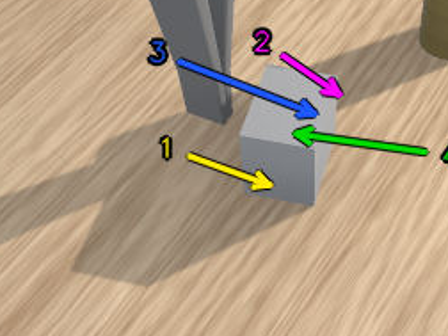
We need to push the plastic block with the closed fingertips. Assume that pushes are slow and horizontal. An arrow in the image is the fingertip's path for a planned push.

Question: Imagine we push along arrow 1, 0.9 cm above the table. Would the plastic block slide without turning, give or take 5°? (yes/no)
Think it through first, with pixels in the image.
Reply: The push goes from [189, 156] to [269, 184].
In the image, it goes mostly right.
The center of mass is at [290, 135]. Projected to the push's height, it's at [290, 149].
The push's line passes below the center of mass.
Pushing right, below the center of mass, turns it counterclockwise.
Answer: no
